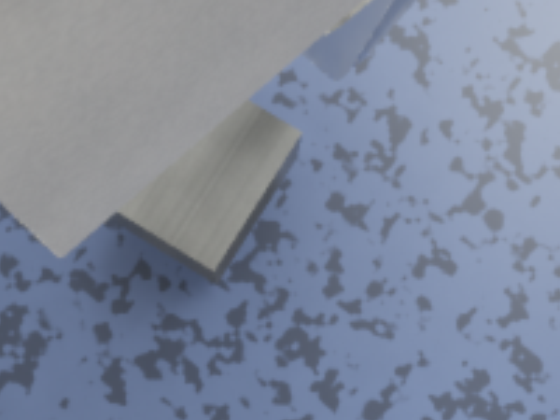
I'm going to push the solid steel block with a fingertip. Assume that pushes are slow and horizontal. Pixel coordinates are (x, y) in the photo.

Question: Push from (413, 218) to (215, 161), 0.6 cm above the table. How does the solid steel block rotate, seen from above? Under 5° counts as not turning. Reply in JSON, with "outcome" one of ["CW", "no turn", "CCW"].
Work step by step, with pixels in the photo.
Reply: In the photo, it goes mostly left.
The center of mass is at (208, 181).
The push's line passes above the center of mass.
Pushing left, above the center of mass, turns it counterclockwise.
Answer: {"outcome": "CCW"}
